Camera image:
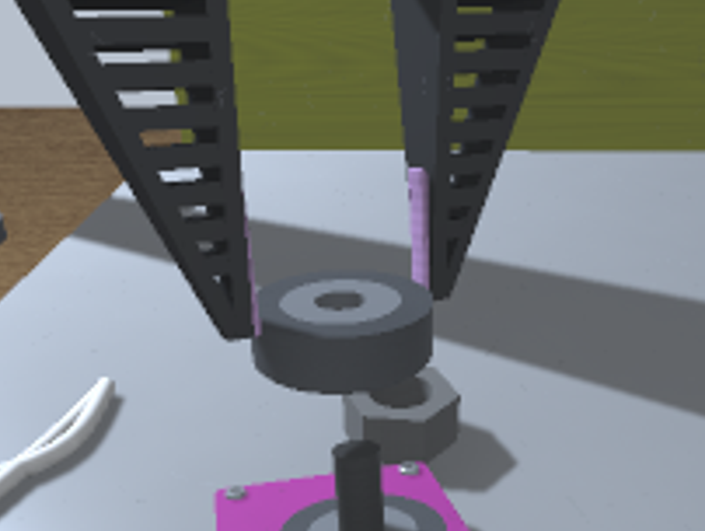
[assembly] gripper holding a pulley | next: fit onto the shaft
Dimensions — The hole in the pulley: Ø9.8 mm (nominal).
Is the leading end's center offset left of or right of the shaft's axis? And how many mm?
1.3 mm left
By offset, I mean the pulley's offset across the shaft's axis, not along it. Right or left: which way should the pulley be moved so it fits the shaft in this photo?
right
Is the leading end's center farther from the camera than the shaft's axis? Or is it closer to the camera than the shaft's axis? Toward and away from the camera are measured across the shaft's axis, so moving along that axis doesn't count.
Farther
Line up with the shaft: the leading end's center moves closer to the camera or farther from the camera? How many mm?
5.4 mm closer
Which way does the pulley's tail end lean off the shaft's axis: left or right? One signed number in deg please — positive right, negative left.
2
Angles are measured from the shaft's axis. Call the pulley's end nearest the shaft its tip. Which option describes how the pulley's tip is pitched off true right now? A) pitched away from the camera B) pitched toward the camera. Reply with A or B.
A
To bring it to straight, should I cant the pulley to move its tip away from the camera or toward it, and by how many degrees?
Tip toward the camera, 8°
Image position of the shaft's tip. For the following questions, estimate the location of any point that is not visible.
[356, 449]
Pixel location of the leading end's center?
[342, 355]
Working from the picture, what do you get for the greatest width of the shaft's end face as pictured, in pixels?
48
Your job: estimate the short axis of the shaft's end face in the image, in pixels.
19
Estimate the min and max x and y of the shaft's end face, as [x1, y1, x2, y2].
[332, 439, 380, 458]
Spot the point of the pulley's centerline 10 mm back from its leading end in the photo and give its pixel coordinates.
[340, 306]
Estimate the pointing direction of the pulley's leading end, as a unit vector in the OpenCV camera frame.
[0.03, 0.84, 0.54]
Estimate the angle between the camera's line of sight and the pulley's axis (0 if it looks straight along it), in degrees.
66
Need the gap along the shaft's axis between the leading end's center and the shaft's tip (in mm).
17.6
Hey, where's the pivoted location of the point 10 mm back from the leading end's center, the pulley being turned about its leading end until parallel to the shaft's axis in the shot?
[339, 304]
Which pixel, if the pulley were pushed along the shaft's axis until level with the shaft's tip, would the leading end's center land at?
[349, 439]
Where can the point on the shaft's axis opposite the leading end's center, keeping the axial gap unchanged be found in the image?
[350, 363]
